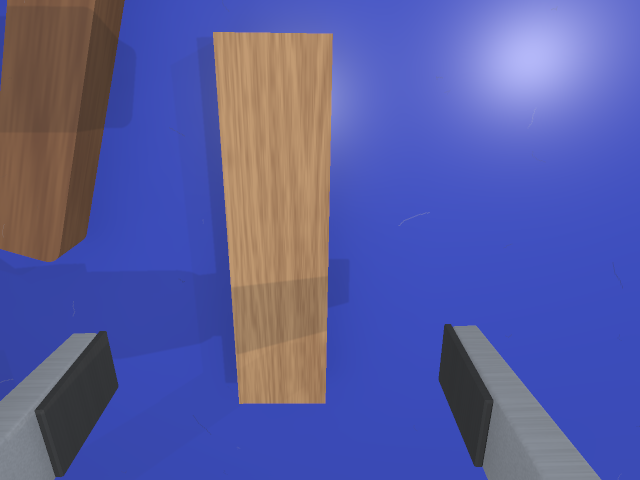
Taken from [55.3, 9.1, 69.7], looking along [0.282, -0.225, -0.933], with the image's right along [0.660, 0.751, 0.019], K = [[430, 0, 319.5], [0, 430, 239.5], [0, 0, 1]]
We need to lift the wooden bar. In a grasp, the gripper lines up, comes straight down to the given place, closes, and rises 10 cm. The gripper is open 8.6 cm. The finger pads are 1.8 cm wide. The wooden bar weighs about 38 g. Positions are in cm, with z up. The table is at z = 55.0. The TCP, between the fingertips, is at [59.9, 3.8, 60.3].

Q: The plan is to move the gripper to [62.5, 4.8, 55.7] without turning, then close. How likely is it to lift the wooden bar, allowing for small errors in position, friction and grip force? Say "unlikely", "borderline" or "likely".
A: borderline
